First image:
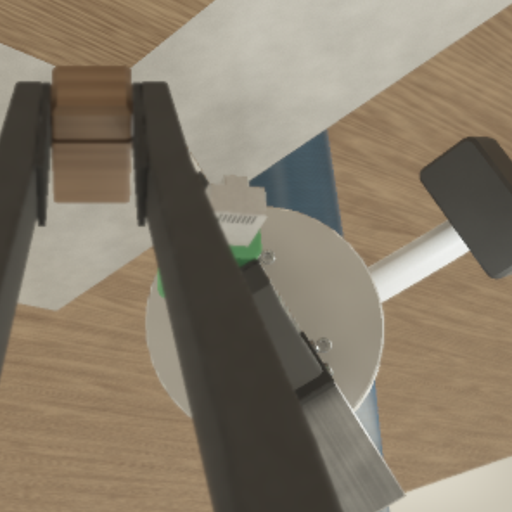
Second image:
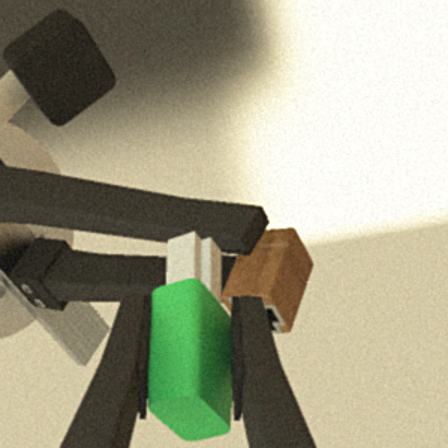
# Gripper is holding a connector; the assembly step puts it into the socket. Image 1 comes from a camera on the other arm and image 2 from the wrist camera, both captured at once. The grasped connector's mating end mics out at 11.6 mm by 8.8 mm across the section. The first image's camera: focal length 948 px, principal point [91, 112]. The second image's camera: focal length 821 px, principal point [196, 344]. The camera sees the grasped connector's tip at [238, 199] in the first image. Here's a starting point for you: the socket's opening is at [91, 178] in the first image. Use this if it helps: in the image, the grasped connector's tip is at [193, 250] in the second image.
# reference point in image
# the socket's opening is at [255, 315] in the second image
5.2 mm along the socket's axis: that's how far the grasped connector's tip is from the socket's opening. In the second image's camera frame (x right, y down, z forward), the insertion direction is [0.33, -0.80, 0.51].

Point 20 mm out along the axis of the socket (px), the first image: [91, 245]
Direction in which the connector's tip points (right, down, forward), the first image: [0.13, -0.53, -0.84]
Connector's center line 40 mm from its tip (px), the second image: [190, 407]
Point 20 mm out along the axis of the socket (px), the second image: [231, 381]
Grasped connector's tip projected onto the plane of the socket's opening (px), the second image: [201, 233]
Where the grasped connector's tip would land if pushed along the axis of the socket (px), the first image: [241, 181]
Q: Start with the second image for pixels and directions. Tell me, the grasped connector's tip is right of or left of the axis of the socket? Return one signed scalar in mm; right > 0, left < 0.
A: -19.3
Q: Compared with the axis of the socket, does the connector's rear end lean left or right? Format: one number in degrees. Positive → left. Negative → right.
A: -17.8
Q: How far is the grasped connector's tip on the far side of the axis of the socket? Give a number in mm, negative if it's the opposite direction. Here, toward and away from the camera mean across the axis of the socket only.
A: -22.5
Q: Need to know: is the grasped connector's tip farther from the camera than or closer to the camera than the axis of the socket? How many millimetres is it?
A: Closer, 22.5 mm
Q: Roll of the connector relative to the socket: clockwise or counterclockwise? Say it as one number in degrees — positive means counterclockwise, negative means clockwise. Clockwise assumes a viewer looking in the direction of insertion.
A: -0.1
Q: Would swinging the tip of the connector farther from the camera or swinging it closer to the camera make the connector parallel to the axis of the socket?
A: Closer
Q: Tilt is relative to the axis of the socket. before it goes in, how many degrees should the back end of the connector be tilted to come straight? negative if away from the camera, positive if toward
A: -5.2°
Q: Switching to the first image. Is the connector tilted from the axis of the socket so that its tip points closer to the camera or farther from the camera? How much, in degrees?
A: Closer, 16.2°
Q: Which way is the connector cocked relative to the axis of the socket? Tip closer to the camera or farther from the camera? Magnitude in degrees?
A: Closer, 16.2°
